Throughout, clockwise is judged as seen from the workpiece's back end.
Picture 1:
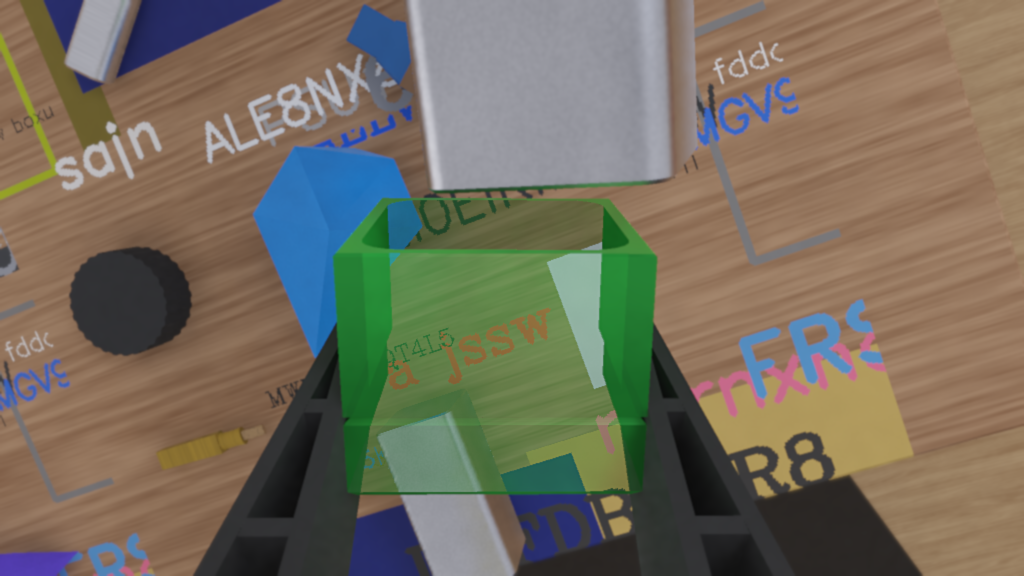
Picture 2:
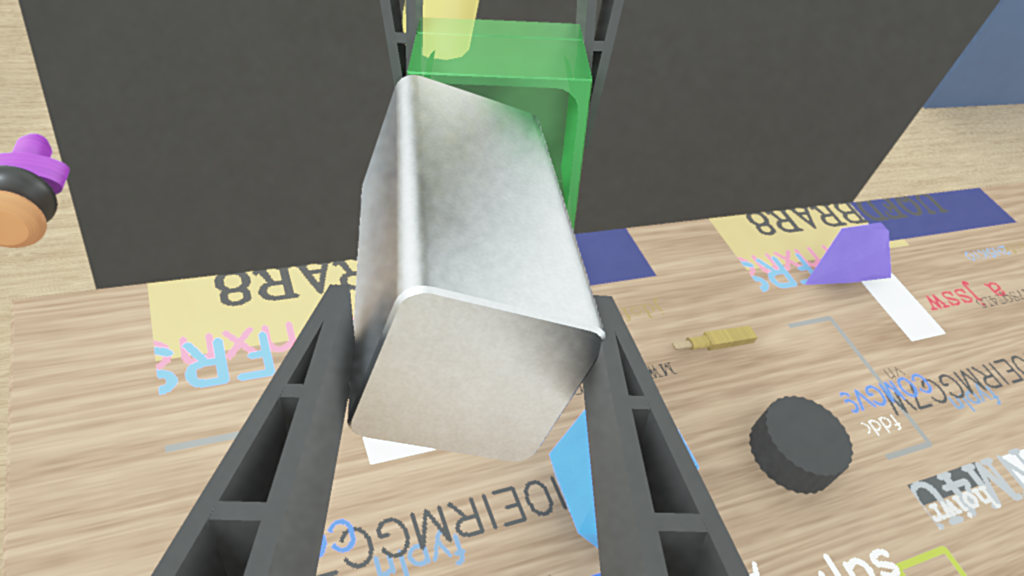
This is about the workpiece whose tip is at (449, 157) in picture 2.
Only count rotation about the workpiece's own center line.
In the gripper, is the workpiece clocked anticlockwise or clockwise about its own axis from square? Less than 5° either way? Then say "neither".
Clockwise
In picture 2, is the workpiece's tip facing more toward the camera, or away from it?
Away
